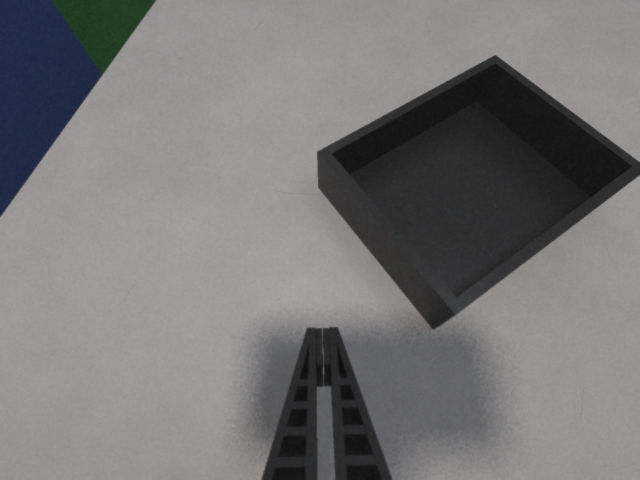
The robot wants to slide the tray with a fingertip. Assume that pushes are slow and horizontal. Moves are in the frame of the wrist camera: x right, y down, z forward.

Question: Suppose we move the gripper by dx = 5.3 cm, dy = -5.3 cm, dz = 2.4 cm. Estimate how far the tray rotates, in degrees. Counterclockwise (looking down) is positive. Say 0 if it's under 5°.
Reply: 0
